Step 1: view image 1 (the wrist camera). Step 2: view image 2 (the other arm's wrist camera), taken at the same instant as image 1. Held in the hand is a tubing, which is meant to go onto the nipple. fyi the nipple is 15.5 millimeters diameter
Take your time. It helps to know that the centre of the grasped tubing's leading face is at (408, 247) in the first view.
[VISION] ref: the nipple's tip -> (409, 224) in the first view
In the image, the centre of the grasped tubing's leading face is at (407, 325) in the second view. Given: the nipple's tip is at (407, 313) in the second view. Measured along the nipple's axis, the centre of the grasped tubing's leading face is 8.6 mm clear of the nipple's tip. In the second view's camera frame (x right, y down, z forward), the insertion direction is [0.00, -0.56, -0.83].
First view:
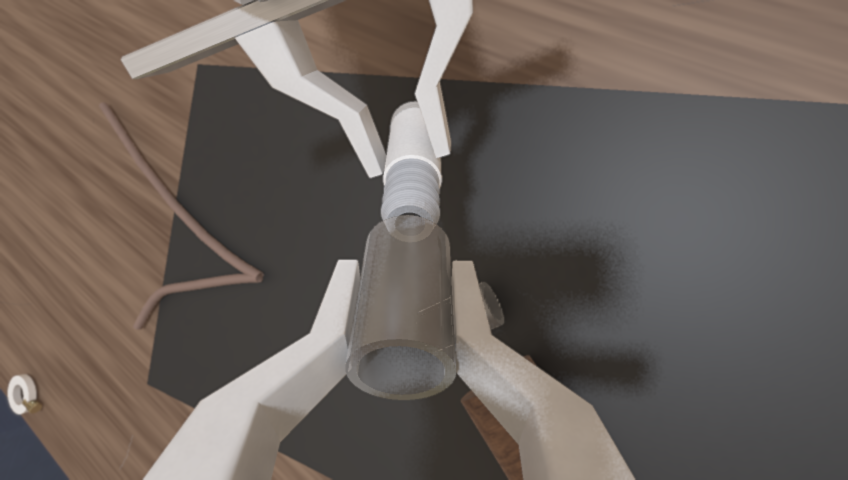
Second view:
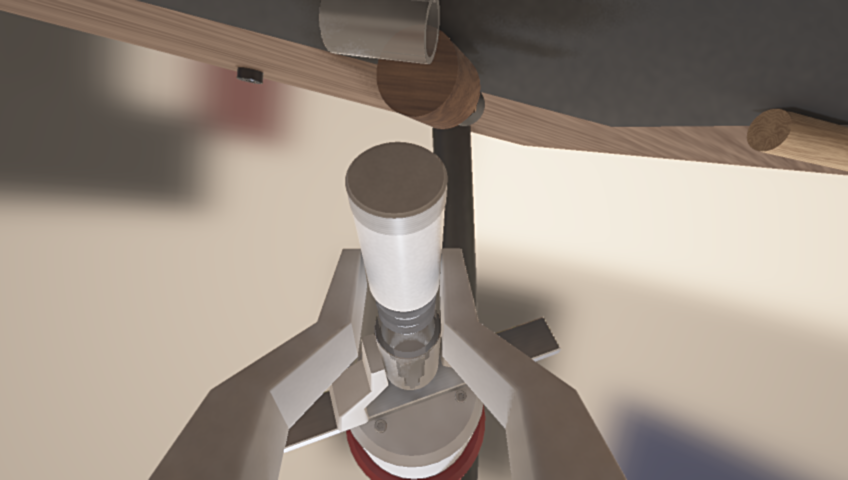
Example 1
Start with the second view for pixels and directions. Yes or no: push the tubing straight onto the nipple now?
Yes. It's lined up and straight, so guide it straight on.
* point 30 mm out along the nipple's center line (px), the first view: (404, 319)
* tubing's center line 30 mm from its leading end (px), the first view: (401, 356)
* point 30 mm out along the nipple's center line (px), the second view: (410, 350)
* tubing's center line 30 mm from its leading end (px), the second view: (410, 358)
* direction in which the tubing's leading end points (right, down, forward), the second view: [0.00, -0.56, -0.83]
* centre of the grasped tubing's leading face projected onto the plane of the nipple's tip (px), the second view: (406, 313)
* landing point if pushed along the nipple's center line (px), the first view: (409, 224)
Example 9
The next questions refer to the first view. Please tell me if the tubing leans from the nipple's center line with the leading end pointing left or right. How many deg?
0°
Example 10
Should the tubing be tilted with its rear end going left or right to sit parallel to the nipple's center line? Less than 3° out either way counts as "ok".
ok
